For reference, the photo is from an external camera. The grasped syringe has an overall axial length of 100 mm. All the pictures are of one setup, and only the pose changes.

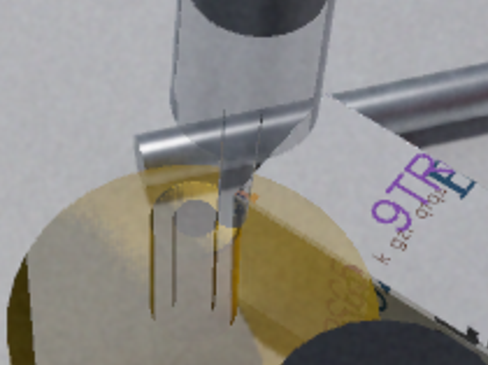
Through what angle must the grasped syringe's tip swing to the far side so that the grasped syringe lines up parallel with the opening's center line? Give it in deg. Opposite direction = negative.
1
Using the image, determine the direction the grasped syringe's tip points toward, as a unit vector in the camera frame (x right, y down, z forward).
[-0.05, 0.66, 0.75]

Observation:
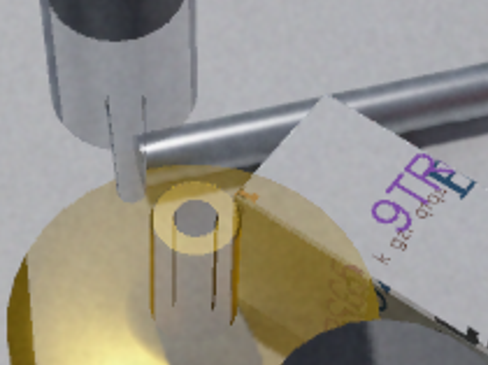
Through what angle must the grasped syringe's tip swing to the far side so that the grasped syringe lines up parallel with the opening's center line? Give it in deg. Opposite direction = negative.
-3
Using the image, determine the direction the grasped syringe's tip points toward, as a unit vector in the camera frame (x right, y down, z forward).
[0.01, 0.60, 0.80]

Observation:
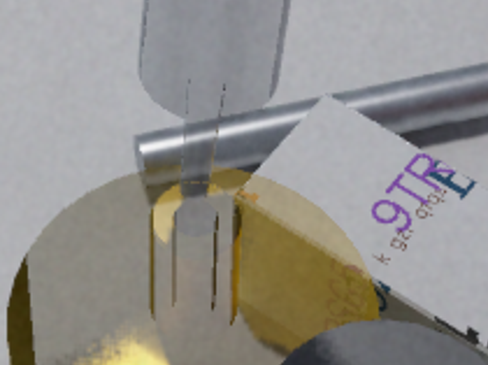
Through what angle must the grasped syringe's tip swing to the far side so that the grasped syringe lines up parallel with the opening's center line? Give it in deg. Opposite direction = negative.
5
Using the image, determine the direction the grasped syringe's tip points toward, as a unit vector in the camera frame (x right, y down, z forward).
[-0.08, 0.70, 0.71]

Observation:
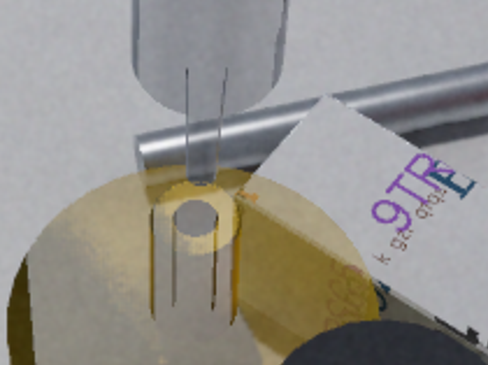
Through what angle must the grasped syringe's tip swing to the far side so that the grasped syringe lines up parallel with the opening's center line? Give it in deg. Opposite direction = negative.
0
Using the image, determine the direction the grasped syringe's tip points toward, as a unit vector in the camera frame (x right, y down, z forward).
[-0.03, 0.65, 0.76]

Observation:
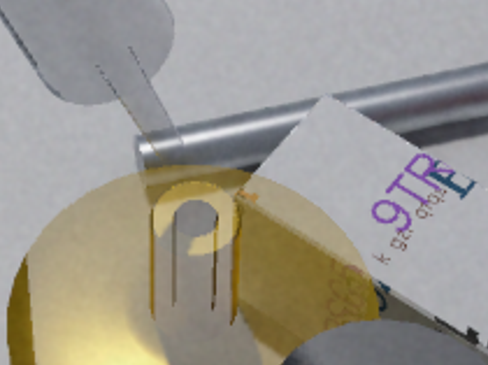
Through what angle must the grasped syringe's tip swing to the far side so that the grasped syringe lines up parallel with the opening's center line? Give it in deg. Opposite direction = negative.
-2
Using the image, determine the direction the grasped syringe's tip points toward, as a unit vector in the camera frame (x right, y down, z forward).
[0.31, 0.59, 0.74]

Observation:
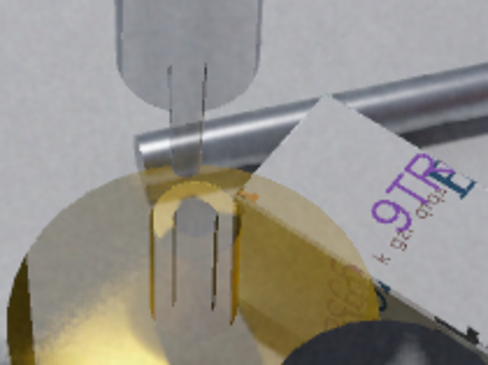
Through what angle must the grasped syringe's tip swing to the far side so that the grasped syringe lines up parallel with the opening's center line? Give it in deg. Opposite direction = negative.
0
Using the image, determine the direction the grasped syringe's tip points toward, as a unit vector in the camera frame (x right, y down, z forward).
[-0.02, 0.64, 0.77]

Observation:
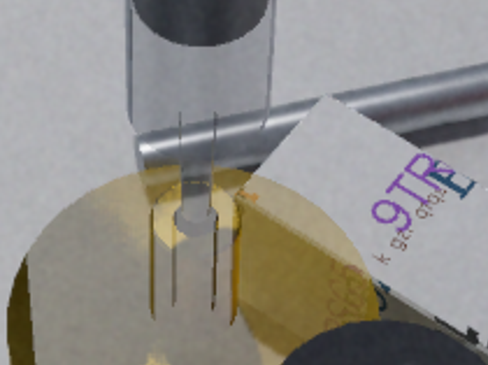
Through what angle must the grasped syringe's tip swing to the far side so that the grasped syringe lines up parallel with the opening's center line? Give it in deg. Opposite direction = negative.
0
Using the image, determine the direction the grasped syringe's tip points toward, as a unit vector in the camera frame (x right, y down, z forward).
[-0.02, 0.64, 0.77]

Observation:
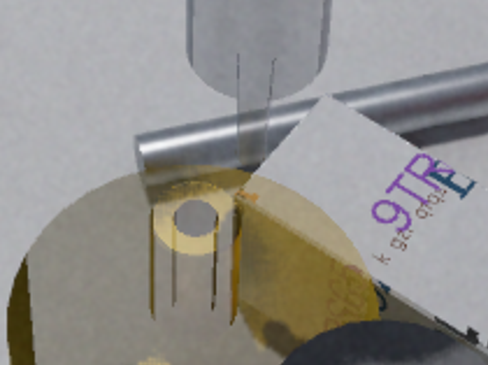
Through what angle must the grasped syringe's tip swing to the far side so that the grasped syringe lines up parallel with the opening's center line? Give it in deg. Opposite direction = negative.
0
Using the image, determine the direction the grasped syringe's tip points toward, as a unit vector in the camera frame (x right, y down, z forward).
[-0.02, 0.64, 0.77]
